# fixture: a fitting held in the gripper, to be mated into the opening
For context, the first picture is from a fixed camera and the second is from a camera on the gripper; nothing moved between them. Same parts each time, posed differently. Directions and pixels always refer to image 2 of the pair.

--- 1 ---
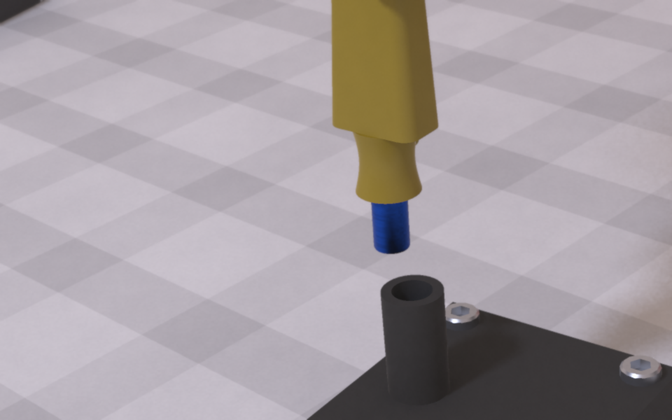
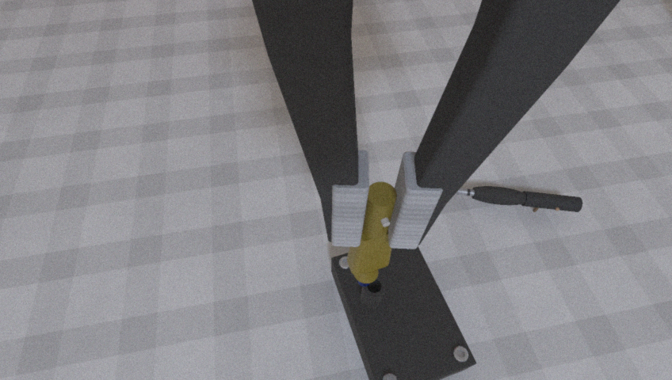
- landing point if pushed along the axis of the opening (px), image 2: (362, 285)
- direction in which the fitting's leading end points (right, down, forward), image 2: [-0.02, 0.57, 0.82]

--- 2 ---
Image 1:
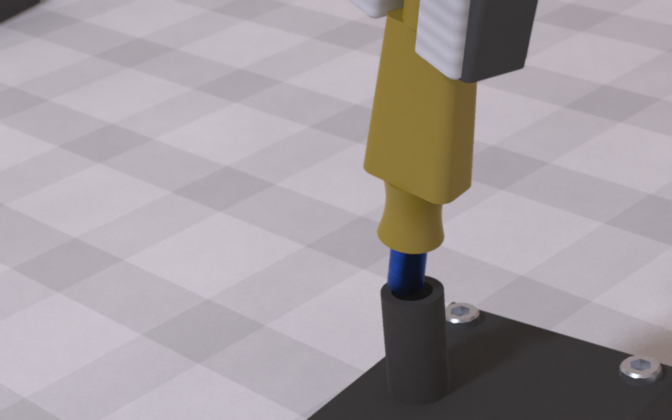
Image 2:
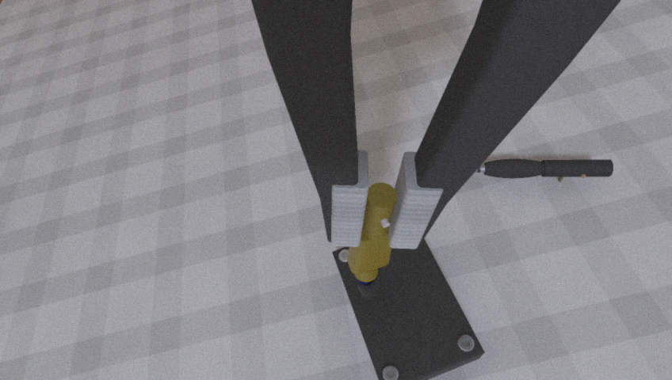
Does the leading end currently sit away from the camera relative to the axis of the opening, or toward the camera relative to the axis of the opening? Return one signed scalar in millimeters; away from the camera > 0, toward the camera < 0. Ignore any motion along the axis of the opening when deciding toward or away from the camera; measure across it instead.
-0.1
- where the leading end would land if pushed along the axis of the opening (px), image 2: (363, 279)
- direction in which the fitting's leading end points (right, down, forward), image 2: [-0.02, 0.56, 0.83]

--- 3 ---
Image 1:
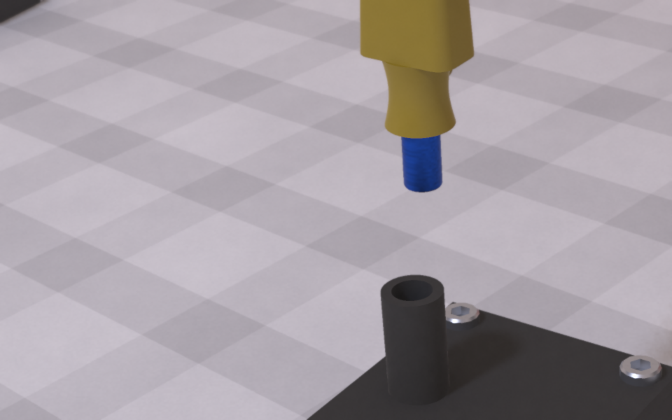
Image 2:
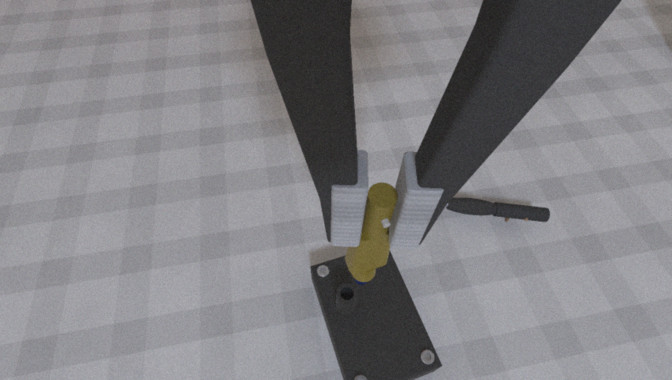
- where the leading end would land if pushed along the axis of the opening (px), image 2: (357, 294)
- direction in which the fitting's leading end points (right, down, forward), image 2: [-0.04, 0.56, 0.83]
